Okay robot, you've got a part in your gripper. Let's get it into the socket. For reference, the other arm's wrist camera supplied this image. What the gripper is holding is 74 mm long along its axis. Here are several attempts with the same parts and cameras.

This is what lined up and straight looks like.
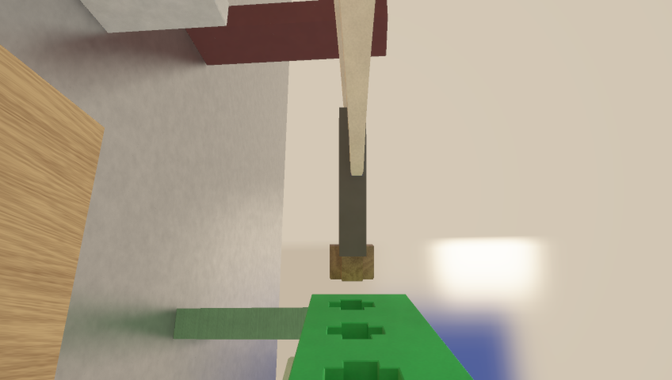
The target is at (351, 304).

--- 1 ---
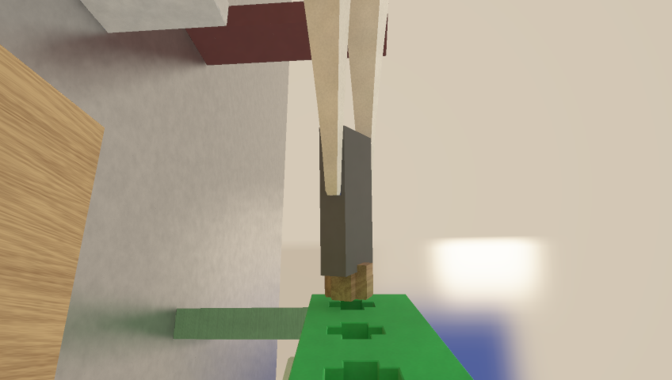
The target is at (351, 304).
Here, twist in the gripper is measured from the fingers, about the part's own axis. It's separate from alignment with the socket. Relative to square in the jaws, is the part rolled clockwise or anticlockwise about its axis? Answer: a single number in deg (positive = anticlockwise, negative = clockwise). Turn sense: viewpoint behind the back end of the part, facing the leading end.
0

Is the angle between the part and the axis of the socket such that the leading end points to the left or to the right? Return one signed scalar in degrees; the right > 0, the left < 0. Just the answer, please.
1

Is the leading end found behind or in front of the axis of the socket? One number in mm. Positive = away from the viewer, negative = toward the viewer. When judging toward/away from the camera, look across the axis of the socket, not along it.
-1.9

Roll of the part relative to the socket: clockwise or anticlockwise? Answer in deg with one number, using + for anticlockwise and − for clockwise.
-22

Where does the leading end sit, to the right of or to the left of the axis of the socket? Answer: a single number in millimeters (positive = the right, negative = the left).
-1.0
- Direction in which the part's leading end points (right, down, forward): [0.01, 1.00, -0.04]

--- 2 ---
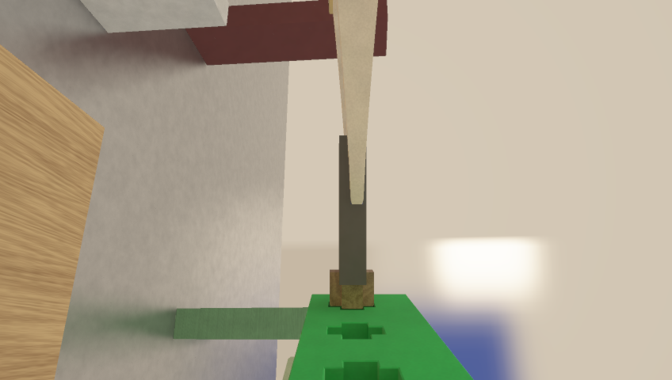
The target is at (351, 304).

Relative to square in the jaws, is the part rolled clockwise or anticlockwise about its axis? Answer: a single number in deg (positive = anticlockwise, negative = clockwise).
0

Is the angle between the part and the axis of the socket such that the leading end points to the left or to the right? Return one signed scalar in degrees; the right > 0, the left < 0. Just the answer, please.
0

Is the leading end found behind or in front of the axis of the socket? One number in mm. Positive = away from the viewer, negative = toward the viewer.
0.2

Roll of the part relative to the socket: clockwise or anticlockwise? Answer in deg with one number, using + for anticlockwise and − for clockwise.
0

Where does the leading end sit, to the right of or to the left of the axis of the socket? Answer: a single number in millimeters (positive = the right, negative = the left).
0.0
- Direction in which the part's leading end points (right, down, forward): [0.00, 1.00, -0.04]

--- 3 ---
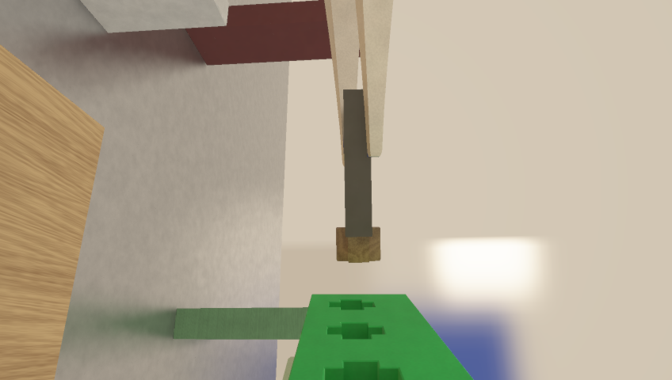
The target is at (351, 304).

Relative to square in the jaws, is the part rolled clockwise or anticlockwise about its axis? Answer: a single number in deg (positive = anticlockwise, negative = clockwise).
-15

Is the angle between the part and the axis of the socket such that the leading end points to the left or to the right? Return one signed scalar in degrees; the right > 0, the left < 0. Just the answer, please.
1

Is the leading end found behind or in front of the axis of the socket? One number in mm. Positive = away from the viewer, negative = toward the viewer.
1.2

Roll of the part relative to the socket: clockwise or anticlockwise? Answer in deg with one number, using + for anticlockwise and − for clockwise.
-2

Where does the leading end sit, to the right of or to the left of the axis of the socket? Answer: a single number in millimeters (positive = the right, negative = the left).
3.1
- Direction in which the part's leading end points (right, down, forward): [0.01, 1.00, -0.04]

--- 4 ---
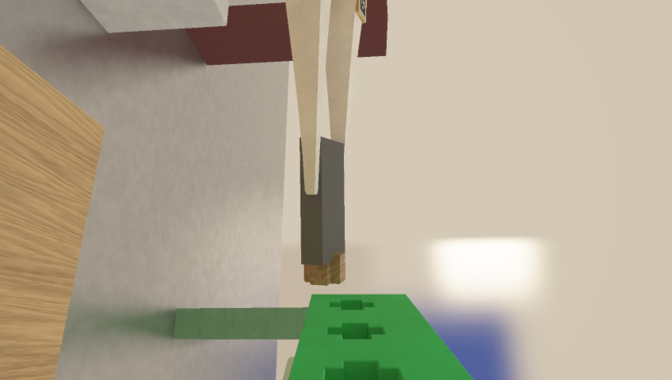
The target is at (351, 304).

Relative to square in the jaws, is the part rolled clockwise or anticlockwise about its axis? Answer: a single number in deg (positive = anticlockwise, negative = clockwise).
0

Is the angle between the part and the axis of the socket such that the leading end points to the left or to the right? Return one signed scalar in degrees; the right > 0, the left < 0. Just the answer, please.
1

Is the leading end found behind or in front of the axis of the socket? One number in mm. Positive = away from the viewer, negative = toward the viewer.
30.8

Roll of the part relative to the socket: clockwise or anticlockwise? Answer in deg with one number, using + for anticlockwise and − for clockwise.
-18

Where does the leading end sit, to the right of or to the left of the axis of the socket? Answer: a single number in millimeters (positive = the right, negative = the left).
-12.9
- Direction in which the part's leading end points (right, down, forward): [0.01, 1.00, 0.01]
